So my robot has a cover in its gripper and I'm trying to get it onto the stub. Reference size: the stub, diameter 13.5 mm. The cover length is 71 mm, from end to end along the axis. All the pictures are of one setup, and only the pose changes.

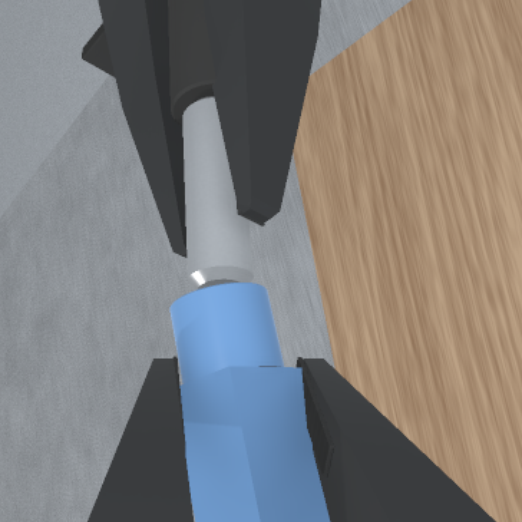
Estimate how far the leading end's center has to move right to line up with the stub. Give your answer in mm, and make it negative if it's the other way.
1
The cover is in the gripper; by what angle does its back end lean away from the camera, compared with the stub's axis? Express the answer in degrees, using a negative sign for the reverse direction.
4.3
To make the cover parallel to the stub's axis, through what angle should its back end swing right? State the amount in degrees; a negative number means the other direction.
-8.0
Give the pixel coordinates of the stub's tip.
(221, 288)
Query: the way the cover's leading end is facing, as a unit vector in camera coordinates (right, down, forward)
[-0.15, -0.94, 0.31]
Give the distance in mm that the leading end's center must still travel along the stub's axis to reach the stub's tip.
4 mm

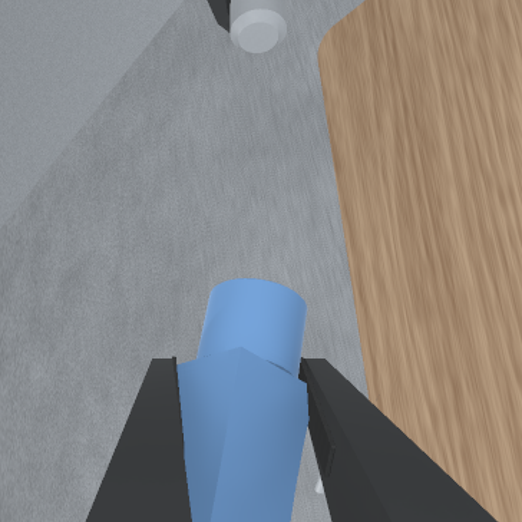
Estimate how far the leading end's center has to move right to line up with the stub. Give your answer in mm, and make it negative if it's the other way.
0
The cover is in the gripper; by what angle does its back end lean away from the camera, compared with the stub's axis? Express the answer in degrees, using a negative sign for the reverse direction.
-4.3
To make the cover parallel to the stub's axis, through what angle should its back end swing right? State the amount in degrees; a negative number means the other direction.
8.7
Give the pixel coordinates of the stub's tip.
(258, 38)
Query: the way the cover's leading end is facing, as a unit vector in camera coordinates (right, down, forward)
[0.24, -0.87, 0.44]
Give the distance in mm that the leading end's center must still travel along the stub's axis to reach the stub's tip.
69 mm

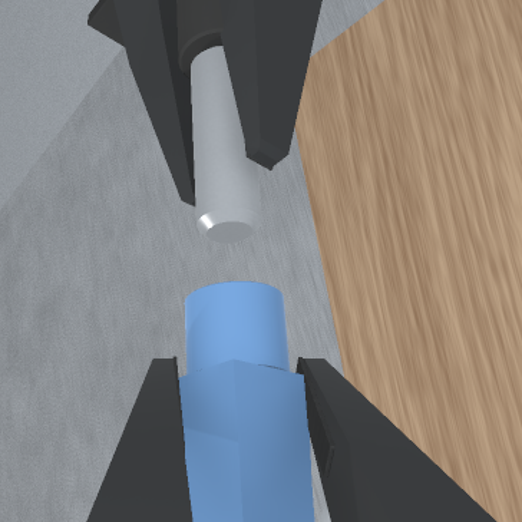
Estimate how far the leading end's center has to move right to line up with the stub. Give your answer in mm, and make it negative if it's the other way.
0
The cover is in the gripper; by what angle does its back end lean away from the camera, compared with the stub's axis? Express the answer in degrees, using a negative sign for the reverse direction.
0.0
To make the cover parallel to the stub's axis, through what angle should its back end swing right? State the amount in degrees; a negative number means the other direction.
0.0
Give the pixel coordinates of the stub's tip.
(229, 232)
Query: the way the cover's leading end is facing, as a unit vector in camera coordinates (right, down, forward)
[0.00, -0.93, 0.36]
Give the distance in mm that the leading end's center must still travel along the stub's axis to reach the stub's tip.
15 mm
